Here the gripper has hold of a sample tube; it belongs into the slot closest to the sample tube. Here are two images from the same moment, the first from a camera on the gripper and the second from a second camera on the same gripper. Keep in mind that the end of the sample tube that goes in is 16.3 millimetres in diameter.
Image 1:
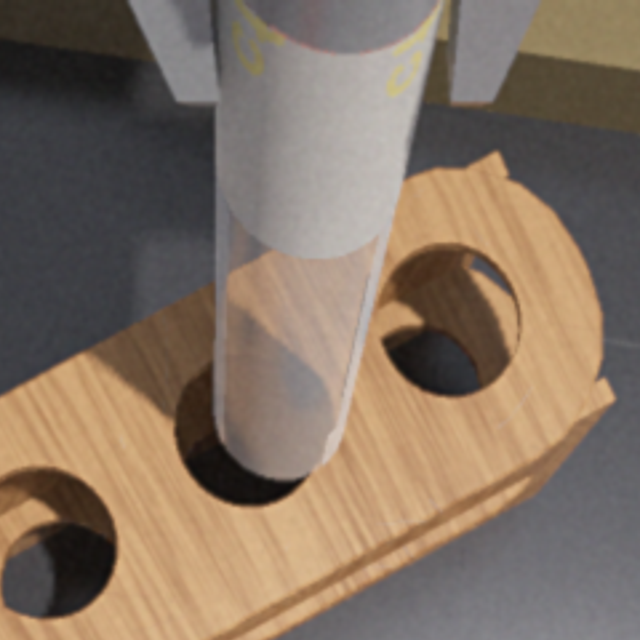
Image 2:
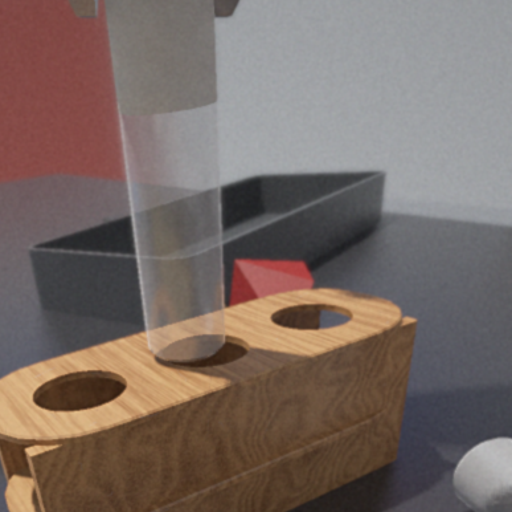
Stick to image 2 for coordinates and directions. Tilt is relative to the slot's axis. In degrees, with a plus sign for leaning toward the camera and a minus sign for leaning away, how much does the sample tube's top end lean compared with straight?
+6.1°
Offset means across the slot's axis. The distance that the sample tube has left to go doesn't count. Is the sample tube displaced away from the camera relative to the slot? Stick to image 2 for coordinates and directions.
No
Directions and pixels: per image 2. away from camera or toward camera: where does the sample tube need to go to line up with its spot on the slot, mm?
away from camera, 1.2 mm
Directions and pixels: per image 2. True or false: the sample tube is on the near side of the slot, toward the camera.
True
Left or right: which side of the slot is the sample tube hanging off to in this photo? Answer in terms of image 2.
left
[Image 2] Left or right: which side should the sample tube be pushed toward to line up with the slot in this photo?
right
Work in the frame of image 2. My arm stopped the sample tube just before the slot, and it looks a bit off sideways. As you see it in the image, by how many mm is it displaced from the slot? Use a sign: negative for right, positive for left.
+3.9 mm
